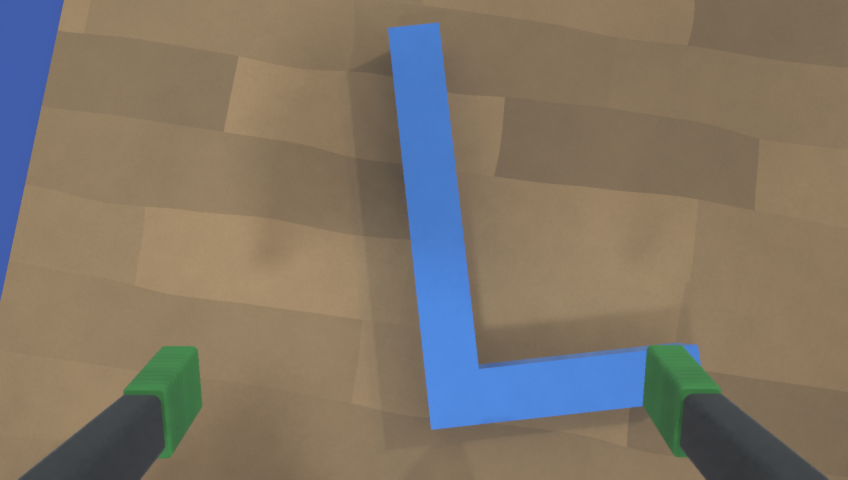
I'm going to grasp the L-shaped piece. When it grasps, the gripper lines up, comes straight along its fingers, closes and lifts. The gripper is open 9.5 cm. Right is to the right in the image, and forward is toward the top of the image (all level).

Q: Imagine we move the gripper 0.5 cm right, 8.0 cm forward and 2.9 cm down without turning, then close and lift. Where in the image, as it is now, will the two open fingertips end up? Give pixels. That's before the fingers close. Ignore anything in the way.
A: (263, 63) and (622, 62)

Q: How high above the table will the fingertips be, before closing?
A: 2.9 cm

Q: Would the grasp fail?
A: Yes.

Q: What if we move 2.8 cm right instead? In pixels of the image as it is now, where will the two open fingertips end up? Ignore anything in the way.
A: (332, 377) and (775, 376)

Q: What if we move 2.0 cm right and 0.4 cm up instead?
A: (289, 379) and (744, 378)

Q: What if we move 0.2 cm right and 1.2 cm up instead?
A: (192, 382) and (672, 381)
